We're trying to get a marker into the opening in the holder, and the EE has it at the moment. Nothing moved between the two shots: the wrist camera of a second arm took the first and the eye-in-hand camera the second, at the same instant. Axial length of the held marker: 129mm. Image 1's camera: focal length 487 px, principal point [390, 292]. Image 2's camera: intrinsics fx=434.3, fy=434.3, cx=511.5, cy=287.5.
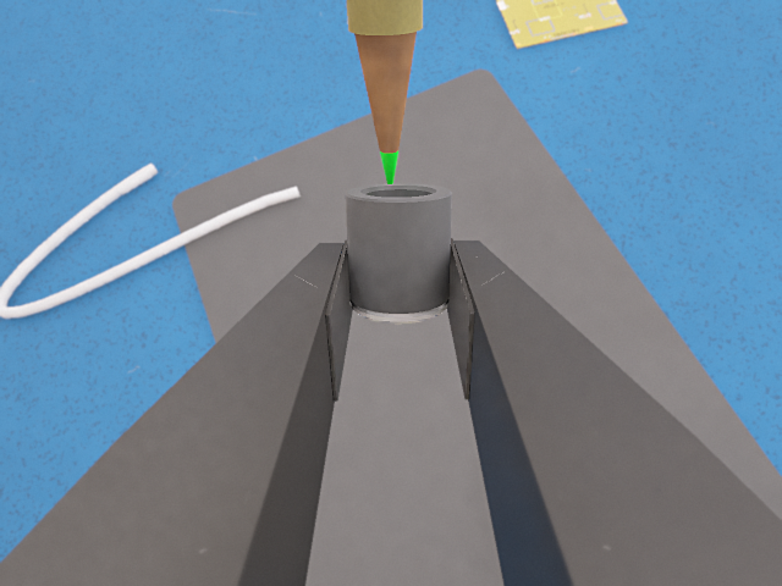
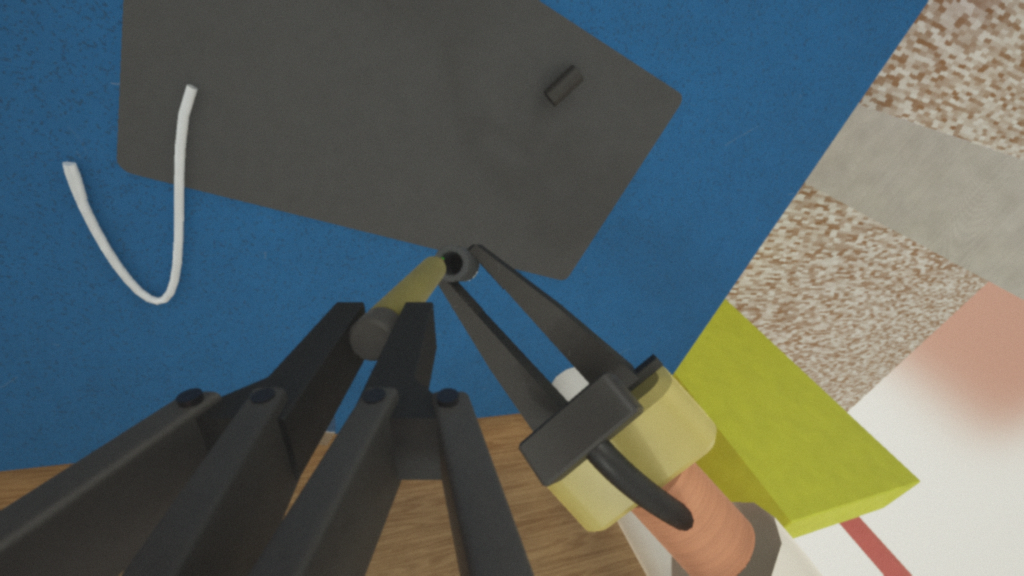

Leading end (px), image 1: [390, 183]
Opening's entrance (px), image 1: [398, 190]
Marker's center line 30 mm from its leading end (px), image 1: [385, 18]
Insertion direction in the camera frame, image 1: [0.01, 0.94, 0.35]
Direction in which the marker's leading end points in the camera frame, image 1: [0.03, 0.79, 0.61]
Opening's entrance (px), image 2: [450, 263]
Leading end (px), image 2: [442, 258]
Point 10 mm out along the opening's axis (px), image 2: [444, 262]
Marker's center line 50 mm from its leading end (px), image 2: [425, 278]
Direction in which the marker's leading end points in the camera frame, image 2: [0.00, -0.24, 0.97]
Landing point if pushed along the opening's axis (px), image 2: [442, 258]
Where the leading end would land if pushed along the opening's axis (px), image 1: [390, 187]

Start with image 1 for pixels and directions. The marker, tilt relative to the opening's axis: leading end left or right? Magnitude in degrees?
Right, 1°

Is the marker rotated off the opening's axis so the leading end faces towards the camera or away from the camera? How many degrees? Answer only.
Away, 17°

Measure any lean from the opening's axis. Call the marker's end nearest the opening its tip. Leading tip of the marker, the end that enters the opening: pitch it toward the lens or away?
Toward the lens

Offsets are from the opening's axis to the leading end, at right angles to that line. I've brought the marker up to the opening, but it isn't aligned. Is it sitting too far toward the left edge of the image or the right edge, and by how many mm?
The left edge, 2 mm

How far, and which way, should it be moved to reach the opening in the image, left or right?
2 mm right

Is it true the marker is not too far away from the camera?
No

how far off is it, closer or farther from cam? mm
farther, 5 mm

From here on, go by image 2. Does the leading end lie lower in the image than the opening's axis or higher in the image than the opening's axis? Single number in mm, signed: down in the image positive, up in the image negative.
-2

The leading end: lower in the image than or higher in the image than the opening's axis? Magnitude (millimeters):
Higher, 2 mm
